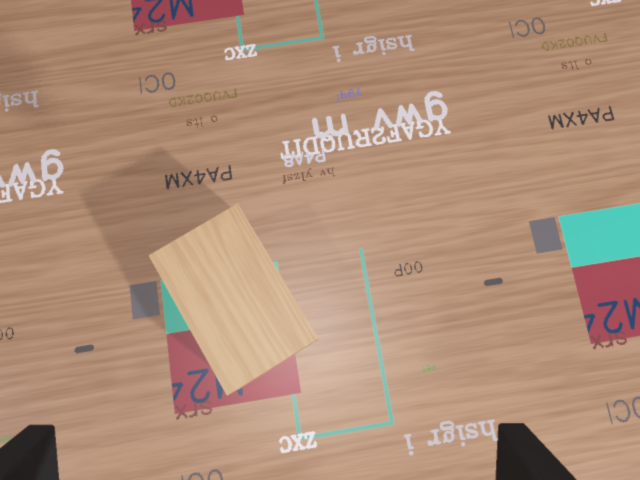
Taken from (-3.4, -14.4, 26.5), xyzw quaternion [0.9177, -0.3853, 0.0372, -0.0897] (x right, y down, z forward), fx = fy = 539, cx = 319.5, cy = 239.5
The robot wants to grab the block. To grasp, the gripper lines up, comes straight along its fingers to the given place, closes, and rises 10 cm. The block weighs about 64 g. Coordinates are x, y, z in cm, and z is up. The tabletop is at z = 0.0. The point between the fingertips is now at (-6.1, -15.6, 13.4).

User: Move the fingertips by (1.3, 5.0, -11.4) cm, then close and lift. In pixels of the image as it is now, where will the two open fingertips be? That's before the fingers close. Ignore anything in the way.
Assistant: (129, 308) and (350, 307)

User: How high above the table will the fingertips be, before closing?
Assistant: 2.0 cm

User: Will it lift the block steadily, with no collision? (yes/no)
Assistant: yes

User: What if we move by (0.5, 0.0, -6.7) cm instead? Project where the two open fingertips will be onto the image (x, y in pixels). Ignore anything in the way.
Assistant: (159, 417) and (443, 416)

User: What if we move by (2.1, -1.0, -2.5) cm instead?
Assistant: (184, 420) and (546, 419)
